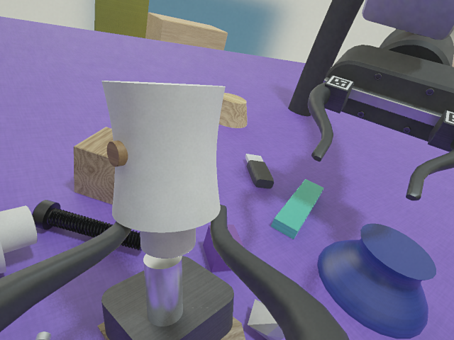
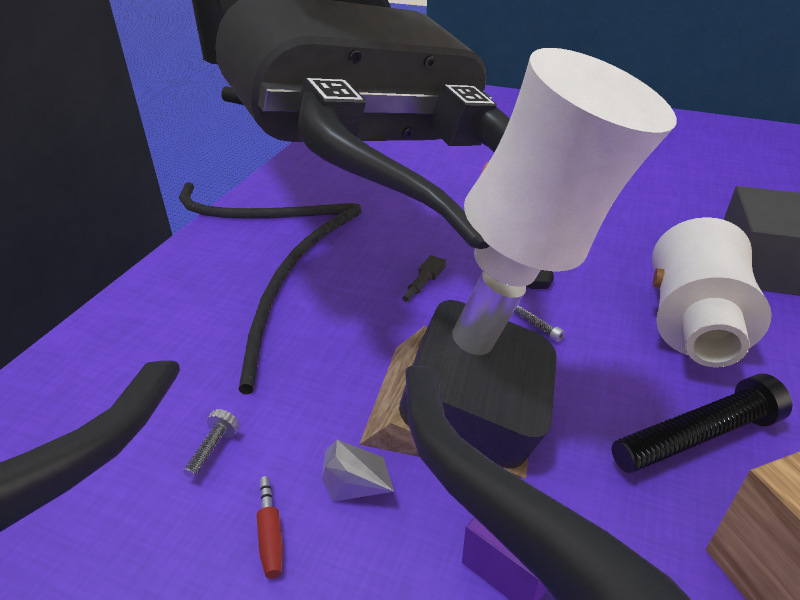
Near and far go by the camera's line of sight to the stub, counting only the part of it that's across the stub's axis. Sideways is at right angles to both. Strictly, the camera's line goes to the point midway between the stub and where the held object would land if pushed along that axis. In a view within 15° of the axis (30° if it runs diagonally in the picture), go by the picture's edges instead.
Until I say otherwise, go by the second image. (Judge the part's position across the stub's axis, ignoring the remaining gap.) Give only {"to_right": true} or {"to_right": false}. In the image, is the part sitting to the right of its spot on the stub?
{"to_right": false}
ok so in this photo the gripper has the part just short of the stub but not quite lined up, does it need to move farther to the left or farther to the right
farther to the right
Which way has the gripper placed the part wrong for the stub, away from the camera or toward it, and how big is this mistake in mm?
Toward the camera, 2 mm.
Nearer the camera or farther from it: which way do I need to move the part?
Farther from it.
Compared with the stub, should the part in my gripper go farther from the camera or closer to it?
It should go farther from the camera.
